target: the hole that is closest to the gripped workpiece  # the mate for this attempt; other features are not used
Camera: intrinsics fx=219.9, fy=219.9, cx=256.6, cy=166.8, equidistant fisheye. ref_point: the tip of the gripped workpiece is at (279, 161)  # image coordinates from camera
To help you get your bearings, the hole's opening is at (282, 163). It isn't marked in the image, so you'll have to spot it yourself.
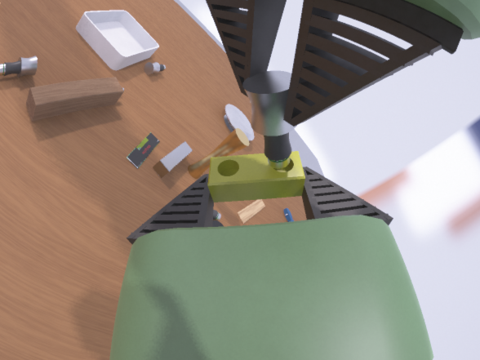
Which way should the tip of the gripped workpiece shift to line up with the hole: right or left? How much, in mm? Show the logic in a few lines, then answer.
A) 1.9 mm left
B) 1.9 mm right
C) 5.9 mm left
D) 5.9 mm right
Leading end at (279, 161), hole at (282, 163)
Gap along the axis ≈ 3.3 mm
Pushed straight in, it lands at (278, 165)
Its miss has a component of 3.9 px left
Scale that way ≈ 2.01 px/mm
Offset = 3.9 / 2.01 = 1.9 mm
Final answer: B
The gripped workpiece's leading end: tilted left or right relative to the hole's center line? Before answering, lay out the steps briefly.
Leading end at (279, 161)
30 mm back along its center line: (273, 108)
If it were straight, that would be at (281, 109)
The difference has a component of 8.0 px left
At about 2.55 px/mm, that's 8.0 / 2.55 = 3.1 mm
Its back end leans asin(3.1 / 30) = 6° that way, so its leading end points right
Final answer: Right
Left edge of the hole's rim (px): (271, 163)
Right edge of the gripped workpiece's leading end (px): (289, 160)
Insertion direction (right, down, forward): [0.04, 0.66, 0.75]
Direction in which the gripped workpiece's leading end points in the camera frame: [0.14, 0.67, 0.73]
